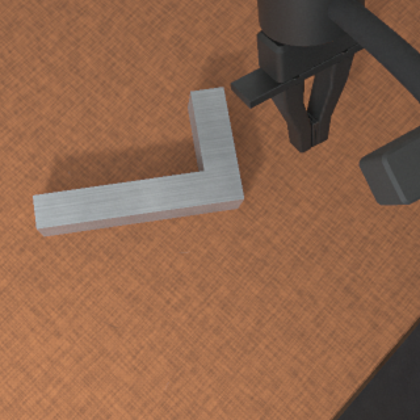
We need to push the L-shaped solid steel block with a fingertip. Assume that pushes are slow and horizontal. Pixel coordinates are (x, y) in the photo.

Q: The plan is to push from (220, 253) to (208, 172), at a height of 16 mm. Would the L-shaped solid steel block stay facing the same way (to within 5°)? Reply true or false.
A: false
